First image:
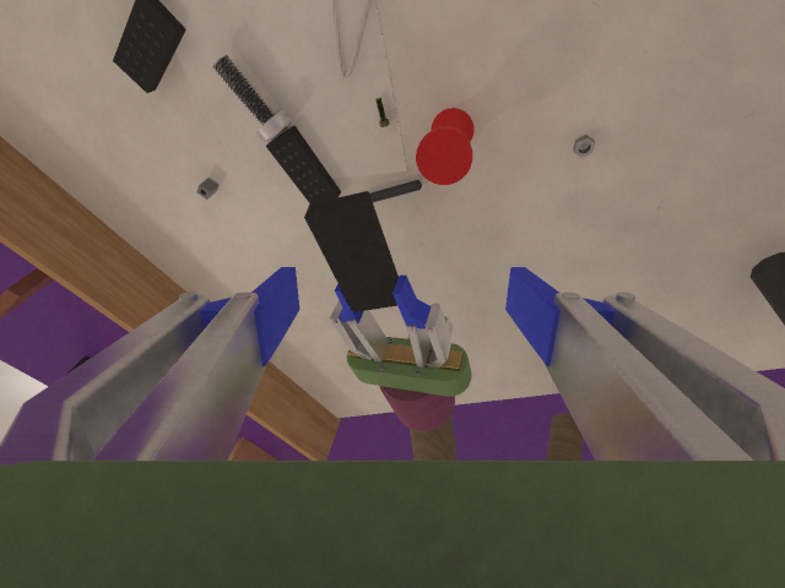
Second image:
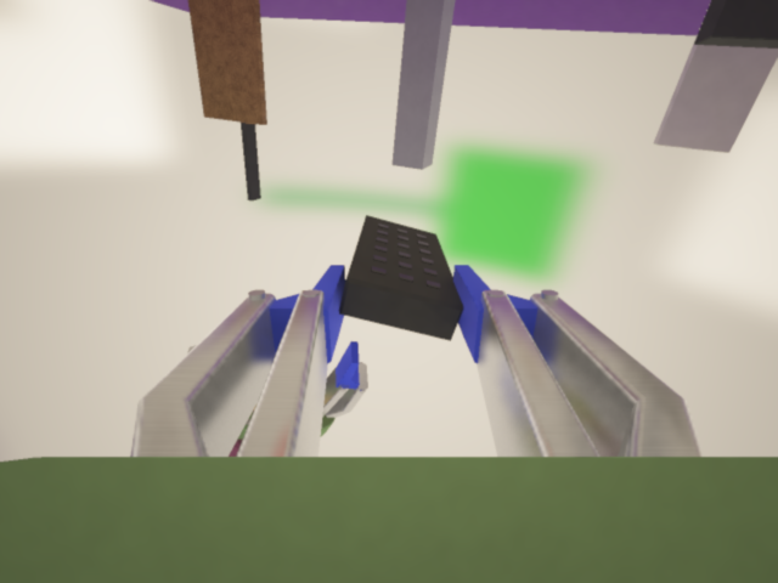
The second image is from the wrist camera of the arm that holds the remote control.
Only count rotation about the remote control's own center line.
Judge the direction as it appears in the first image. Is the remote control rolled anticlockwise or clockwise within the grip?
Anticlockwise

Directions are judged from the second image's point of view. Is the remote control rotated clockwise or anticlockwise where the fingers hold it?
Clockwise

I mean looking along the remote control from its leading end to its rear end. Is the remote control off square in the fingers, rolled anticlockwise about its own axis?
Yes
